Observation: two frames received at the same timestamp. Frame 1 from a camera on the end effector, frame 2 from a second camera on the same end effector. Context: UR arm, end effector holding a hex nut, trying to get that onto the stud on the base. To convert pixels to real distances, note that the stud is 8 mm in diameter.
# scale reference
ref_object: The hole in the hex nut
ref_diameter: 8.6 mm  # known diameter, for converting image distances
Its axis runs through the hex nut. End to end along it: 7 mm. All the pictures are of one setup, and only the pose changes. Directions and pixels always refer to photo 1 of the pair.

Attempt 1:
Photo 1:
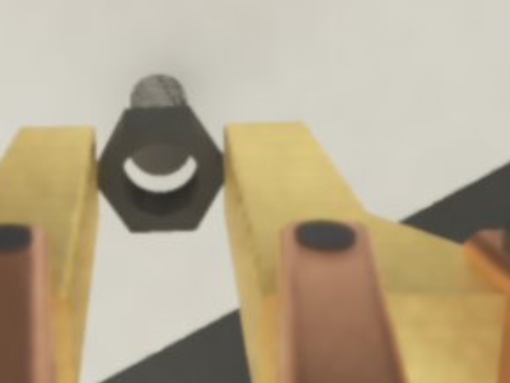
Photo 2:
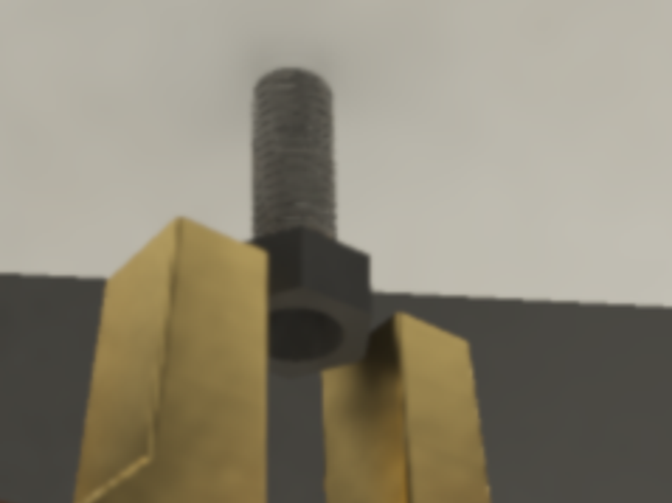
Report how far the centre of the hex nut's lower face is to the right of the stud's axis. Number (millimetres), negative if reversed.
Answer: 0
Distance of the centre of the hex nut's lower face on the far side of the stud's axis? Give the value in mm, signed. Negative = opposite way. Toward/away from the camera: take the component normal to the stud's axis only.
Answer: 0
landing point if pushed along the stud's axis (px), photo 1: (159, 148)

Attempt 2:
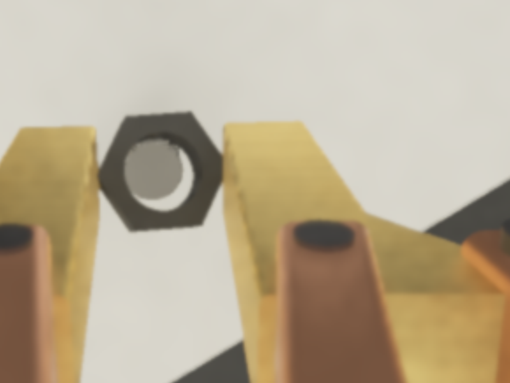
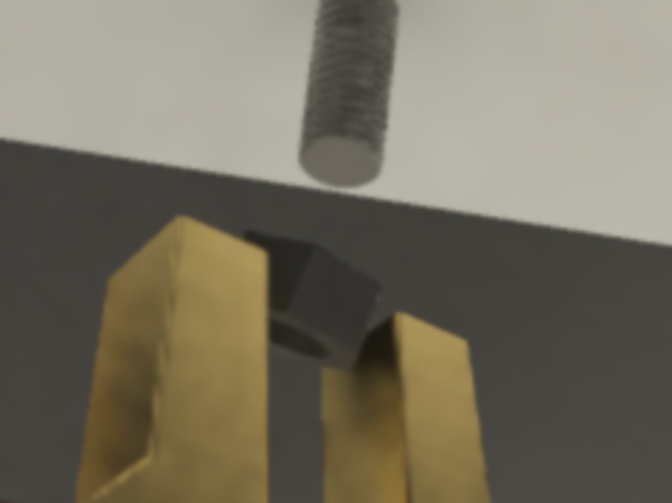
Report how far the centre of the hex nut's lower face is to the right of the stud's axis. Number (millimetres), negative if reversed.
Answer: 0
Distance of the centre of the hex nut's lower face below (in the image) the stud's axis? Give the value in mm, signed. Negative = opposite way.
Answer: -2
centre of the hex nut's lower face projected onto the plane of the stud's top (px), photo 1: (152, 156)

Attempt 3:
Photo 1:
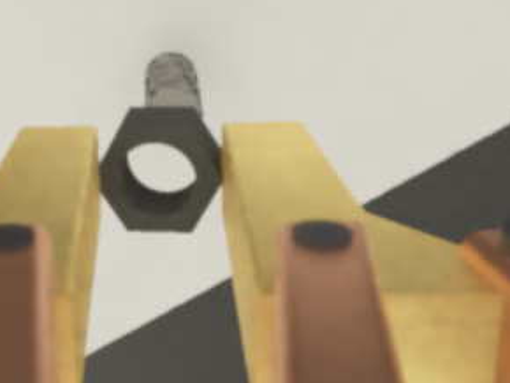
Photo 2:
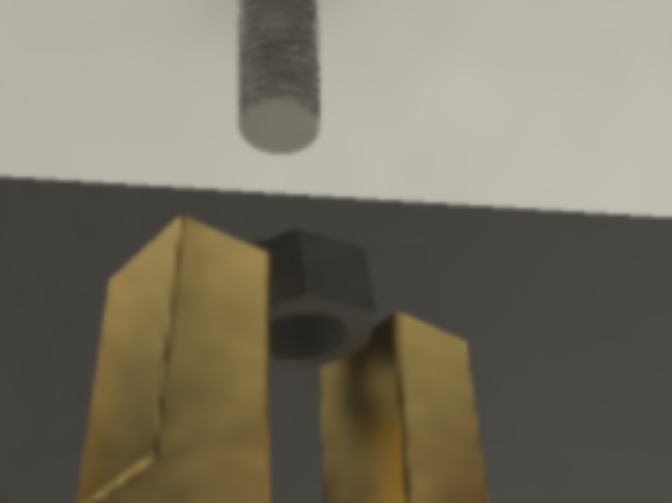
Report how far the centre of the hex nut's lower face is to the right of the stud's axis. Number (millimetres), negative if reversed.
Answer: -1
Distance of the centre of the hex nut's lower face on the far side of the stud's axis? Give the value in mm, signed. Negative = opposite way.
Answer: 0
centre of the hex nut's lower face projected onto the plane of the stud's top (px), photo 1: (163, 113)

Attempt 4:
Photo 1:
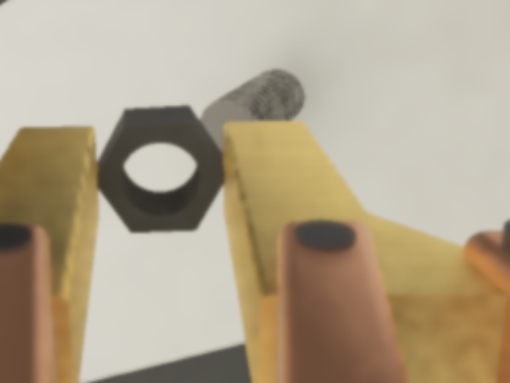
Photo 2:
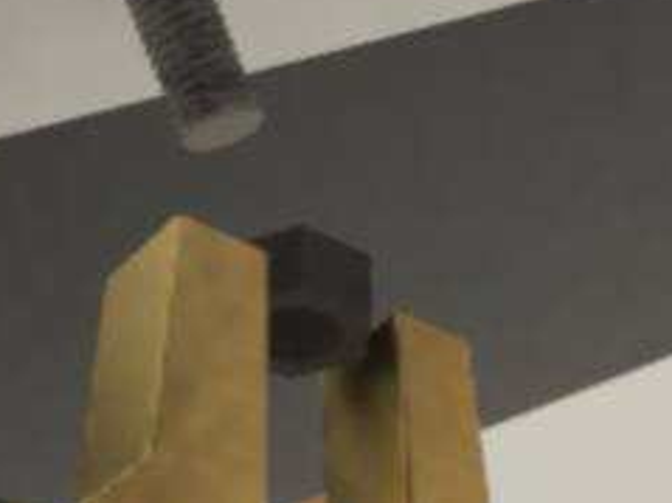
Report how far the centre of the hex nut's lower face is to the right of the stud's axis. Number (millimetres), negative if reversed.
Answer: -2
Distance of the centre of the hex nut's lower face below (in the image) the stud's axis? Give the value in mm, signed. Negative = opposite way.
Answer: 0
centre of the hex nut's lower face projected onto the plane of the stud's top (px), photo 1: (211, 124)

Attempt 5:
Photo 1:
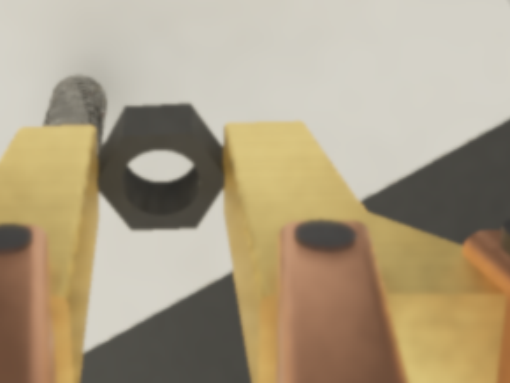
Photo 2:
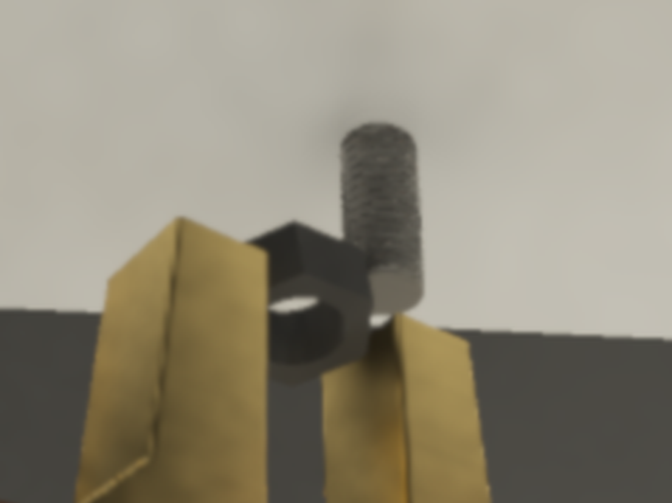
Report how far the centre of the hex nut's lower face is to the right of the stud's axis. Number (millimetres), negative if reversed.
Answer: 11
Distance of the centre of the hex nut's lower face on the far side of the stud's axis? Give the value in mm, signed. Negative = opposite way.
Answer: -2
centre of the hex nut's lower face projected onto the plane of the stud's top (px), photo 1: (160, 143)

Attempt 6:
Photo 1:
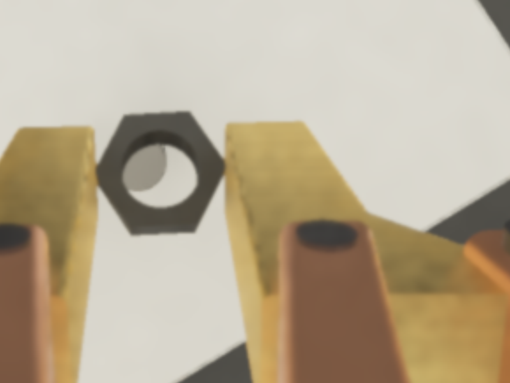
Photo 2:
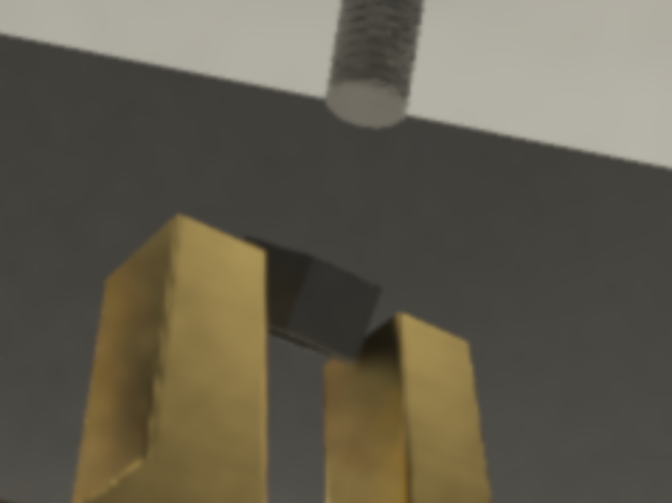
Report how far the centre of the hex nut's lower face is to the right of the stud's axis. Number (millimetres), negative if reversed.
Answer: 3
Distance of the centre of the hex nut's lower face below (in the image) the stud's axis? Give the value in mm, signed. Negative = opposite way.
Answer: 0
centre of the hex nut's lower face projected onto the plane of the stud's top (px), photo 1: (158, 163)
